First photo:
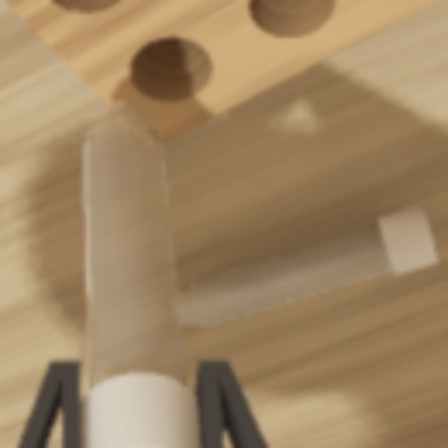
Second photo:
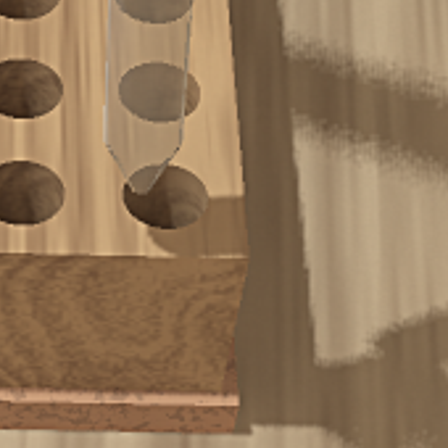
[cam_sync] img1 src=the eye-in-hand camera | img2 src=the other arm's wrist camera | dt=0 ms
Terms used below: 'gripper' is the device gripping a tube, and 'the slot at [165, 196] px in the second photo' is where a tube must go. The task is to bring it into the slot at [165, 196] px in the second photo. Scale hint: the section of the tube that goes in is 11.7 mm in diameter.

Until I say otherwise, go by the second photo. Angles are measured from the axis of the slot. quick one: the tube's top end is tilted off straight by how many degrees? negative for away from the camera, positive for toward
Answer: -2°
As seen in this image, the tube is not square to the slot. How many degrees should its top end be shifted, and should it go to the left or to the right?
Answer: 3 degrees, to the right
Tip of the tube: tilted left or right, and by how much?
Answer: Right by 3°
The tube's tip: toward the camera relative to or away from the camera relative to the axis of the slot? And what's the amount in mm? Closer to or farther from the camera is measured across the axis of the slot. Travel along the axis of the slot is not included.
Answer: Toward, 7.3 mm
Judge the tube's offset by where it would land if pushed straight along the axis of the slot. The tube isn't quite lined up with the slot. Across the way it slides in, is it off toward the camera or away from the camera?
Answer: toward
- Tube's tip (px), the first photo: [120, 107]
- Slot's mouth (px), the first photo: [171, 69]
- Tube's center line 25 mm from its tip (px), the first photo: [127, 215]
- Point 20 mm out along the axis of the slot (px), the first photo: [178, 154]
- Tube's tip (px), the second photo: [140, 187]
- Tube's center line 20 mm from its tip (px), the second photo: [145, 88]
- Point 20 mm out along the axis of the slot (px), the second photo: [178, 106]
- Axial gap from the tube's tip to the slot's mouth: 9.4 mm
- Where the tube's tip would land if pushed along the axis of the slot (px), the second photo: [135, 227]
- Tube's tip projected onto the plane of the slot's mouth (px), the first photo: [119, 69]
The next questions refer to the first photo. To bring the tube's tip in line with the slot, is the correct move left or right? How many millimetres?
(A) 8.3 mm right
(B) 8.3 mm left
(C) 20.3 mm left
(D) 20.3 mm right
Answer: A
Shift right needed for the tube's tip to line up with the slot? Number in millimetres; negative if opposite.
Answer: 8.3
